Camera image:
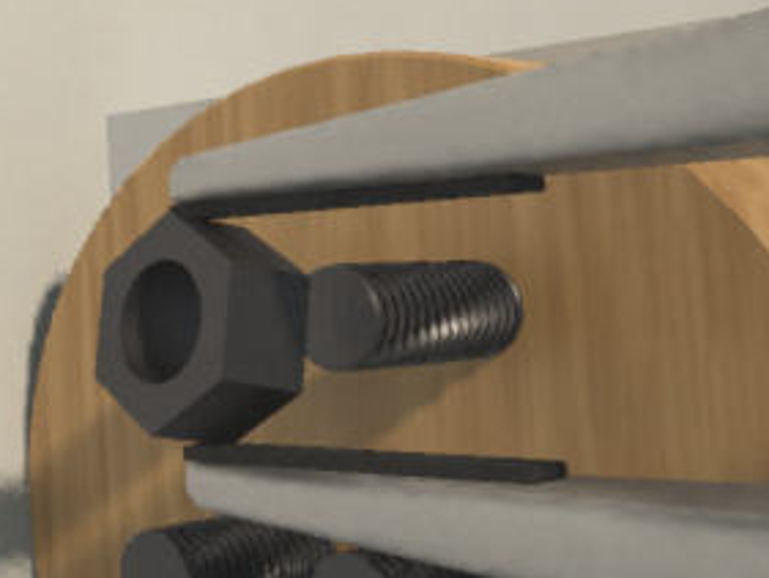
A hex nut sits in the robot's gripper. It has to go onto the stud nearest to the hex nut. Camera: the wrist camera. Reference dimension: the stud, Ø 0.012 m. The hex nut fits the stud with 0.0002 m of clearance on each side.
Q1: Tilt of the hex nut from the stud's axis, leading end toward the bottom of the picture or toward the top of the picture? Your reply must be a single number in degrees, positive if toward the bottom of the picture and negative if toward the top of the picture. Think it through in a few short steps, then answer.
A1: Leading end at (239, 336)
10 mm back along its center line: (160, 321)
If it were straight, that would be at (172, 341)
The difference has a component of 20.1 px toward the top of the picture
At about 10.37 px/mm, that's 20.1 / 10.37 = 1.9 mm
Its back end leans asin(1.9 / 10) = 11° that way, so its leading end points toward the bottom of the picture
Final answer: 11

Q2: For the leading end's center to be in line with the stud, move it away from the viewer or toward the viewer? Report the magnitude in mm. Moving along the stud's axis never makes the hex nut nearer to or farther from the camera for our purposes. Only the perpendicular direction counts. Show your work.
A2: Leading end at (239, 336), stud at (332, 318)
Gap along the axis ≈ 18.3 mm
Pushed straight on, it lands at (351, 328)
Its miss has a component of 17.4 px toward the viewer
Scale that way ≈ 7.92 px/mm
Offset = 17.4 / 7.92 = 2.2 mm
Final answer: away, 2.2 mm

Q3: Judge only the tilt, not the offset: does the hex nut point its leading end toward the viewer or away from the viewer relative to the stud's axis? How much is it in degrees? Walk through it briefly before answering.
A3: Leading end at (239, 336)
10 mm back along its center line: (160, 321)
If it were straight, that would be at (172, 341)
The difference has a component of 11.9 px away from the viewer
At about 7.88 px/mm, that's 11.9 / 7.88 = 1.5 mm
Its back end leans asin(1.5 / 10) = 9° that way, so its leading end points toward the viewer
Final answer: toward, 9°

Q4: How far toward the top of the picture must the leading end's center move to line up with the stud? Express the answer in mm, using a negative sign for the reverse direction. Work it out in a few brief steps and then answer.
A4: Leading end at (239, 336), stud at (332, 318)
Gap along the axis ≈ 18.3 mm
Pushed straight on, it lands at (351, 328)
Its miss has a component of 11.6 px toward the bottom of the picture
Scale that way ≈ 9.37 px/mm
Offset = 11.6 / 9.37 = 1.2 mm
Final answer: 1.2
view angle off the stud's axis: 36°
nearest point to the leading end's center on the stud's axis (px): (221, 325)
